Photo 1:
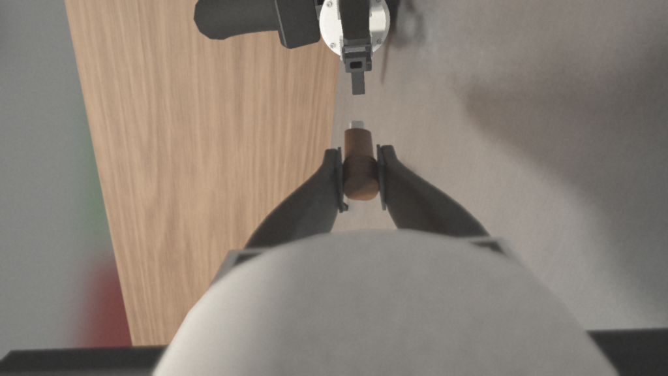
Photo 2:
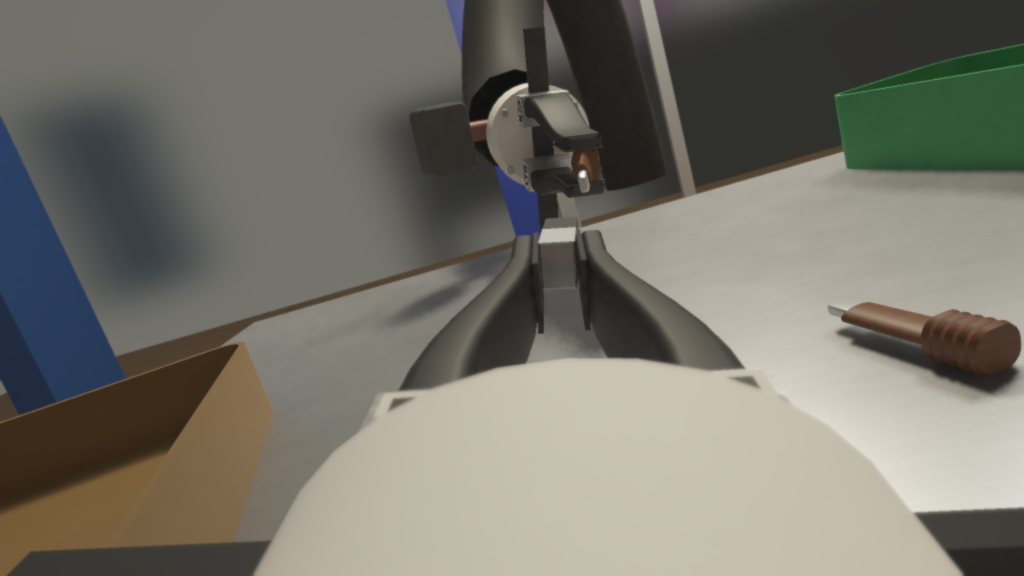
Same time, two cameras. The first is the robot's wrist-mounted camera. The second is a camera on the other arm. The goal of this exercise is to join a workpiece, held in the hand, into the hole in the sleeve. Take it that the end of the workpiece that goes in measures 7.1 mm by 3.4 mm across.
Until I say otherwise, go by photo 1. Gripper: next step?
Roll the workpiece 9 degrees counterclockwise, as seen from its back end. Move the workpiece 1.6 mm right and 4.2 mm toward the camera. Then guide it straight in.
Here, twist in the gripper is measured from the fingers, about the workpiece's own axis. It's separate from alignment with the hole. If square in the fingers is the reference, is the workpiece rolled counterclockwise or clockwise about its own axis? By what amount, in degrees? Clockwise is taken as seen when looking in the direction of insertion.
Clockwise, 9 degrees
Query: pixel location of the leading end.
(357, 123)
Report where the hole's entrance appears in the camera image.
(356, 65)
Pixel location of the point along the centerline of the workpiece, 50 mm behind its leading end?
(360, 185)
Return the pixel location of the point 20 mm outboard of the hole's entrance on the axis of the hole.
(357, 77)
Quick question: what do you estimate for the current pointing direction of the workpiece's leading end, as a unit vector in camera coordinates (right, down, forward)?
[0.02, -0.60, 0.80]
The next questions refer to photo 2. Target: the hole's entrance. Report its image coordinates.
(563, 238)
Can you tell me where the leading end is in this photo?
(583, 184)
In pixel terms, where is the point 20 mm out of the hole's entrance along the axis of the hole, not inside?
(566, 220)
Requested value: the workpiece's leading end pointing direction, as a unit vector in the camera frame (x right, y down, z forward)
[-0.13, 0.37, -0.92]
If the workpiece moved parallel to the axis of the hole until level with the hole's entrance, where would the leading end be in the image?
(577, 232)
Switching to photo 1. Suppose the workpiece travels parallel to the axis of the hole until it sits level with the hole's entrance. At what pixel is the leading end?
(354, 72)
